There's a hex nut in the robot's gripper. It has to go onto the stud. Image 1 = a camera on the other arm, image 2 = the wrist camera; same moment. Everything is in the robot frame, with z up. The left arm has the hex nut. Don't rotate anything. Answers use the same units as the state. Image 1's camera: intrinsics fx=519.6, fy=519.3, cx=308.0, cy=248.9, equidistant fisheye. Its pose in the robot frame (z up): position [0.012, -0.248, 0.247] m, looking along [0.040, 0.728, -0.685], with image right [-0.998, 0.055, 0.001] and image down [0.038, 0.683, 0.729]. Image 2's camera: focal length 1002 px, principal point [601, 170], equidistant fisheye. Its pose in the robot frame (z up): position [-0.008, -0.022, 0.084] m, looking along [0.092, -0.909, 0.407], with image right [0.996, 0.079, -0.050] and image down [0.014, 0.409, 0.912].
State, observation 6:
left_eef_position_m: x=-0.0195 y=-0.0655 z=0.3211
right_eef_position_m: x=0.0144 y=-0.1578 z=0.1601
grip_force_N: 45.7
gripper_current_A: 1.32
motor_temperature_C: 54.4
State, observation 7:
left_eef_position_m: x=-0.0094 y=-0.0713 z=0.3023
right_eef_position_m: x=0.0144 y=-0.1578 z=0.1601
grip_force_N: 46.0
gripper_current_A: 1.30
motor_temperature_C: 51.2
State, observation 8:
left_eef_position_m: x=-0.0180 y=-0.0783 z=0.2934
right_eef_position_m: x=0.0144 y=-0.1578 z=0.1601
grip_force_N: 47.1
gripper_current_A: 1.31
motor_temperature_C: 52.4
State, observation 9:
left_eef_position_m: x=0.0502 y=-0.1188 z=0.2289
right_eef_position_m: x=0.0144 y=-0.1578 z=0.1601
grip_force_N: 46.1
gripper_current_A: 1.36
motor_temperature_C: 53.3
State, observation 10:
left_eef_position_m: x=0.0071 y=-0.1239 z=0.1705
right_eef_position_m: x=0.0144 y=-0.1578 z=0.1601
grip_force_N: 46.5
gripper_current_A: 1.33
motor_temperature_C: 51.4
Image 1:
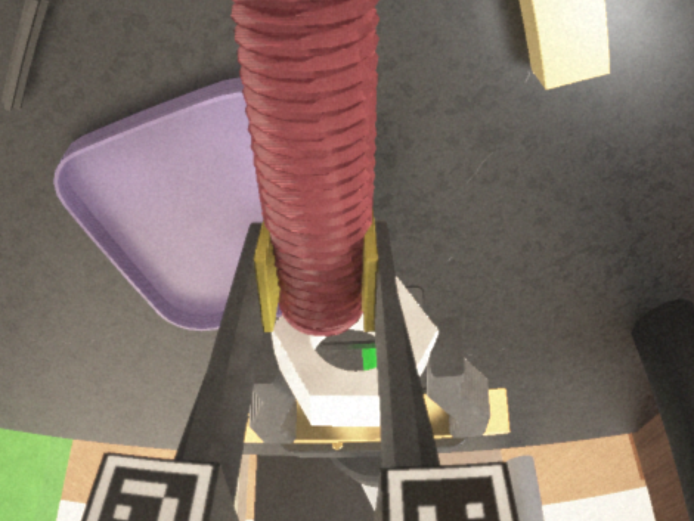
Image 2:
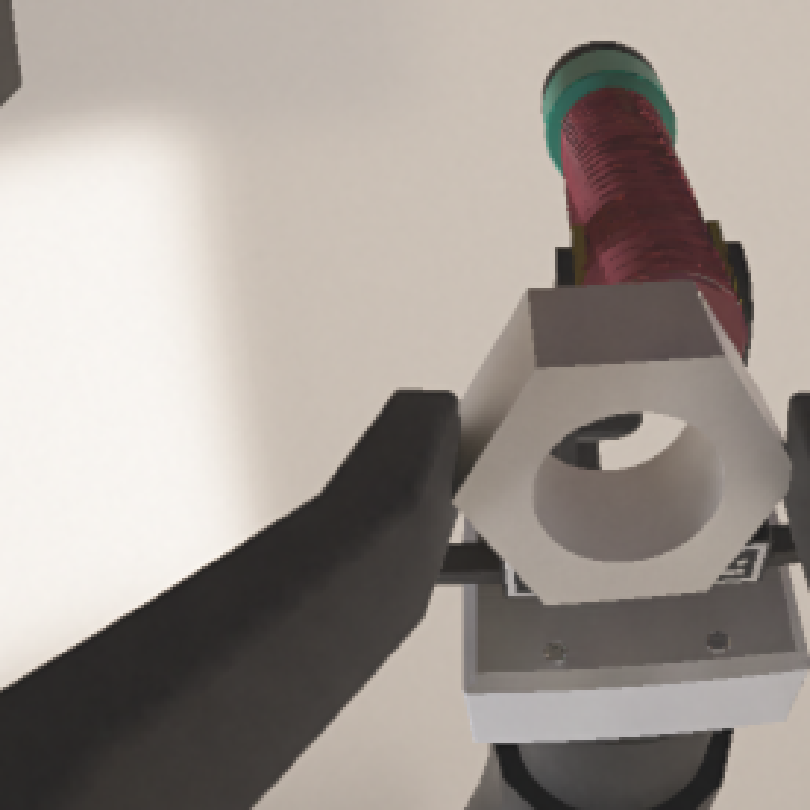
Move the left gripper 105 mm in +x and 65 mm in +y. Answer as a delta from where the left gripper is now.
x=0.1050 y=0.0650 z=0.0000

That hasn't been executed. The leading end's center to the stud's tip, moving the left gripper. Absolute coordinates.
x=0.0154 y=-0.1272 z=0.1631

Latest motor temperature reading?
51.4 C
